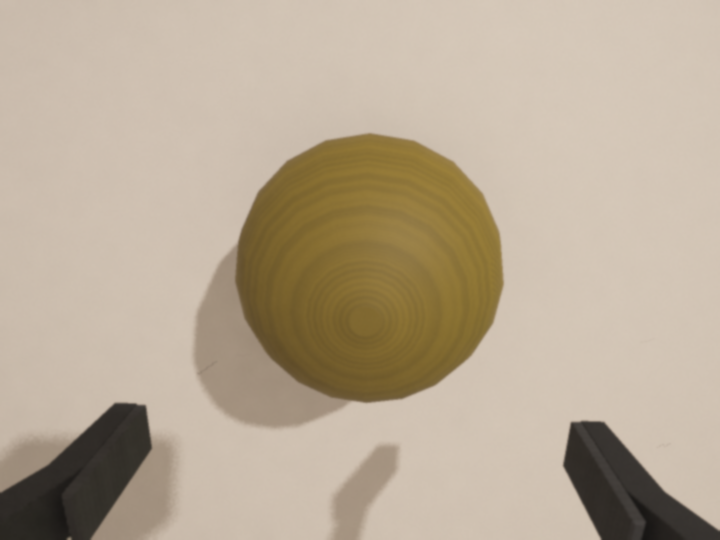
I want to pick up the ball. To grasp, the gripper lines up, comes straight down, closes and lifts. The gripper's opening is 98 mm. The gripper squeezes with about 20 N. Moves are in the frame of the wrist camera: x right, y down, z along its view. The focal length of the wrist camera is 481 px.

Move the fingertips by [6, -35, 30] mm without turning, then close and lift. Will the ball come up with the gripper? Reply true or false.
true

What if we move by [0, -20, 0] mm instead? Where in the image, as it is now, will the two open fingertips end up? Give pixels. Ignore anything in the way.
[150, 342] and [565, 357]

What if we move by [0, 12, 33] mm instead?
[196, 431] and [519, 444]
